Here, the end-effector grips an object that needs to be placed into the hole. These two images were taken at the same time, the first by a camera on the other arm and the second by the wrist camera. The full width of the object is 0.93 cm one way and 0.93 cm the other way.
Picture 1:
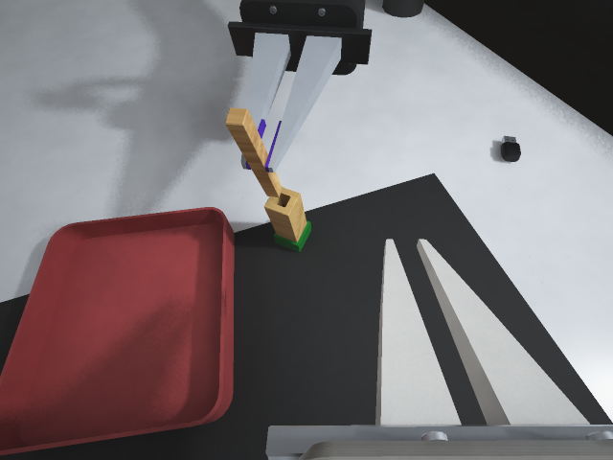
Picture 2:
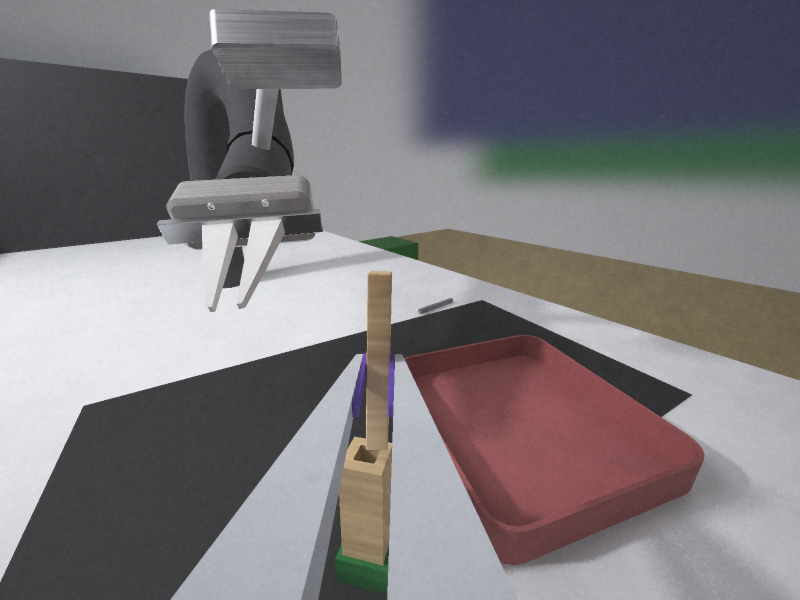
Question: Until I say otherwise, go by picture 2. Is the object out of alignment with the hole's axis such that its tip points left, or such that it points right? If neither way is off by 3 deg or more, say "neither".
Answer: neither
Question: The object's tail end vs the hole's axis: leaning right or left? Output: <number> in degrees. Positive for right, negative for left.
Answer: 2
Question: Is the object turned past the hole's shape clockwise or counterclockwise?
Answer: counterclockwise
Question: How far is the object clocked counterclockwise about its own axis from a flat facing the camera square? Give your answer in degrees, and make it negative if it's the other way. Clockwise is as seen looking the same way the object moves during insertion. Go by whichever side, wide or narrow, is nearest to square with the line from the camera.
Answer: -3
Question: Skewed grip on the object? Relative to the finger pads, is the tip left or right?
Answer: left
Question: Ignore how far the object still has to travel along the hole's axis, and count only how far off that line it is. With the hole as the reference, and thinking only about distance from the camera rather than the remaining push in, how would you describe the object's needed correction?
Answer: Further from the camera
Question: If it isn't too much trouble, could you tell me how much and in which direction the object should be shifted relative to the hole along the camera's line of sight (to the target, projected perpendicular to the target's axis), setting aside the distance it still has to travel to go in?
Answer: 2.7 mm away from the camera
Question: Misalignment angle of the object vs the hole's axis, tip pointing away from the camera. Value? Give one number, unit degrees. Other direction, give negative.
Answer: -5
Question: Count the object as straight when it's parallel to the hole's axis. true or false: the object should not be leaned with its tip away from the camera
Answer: false
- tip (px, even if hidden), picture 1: [274, 191]
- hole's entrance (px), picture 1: [282, 199]
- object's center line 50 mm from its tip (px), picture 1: [252, 148]
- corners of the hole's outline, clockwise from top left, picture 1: [279, 192], [291, 196], [285, 207], [272, 203]
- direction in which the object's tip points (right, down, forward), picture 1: [0.10, 0.31, 0.94]
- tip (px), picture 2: [377, 444]
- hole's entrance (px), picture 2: [367, 453]
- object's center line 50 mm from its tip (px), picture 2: [379, 333]
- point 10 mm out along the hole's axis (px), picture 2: [366, 434]
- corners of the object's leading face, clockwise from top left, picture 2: [368, 438], [387, 439], [386, 450], [367, 450]
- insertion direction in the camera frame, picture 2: [-0.01, 0.96, 0.27]
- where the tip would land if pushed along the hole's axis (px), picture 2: [377, 457]
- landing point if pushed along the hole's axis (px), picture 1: [276, 196]
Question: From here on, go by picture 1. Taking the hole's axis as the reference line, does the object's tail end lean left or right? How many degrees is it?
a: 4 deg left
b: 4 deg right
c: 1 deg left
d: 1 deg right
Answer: a
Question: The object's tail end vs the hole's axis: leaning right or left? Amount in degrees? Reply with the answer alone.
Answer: left, 4 deg
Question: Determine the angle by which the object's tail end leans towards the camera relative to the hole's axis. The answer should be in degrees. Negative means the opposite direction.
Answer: 4
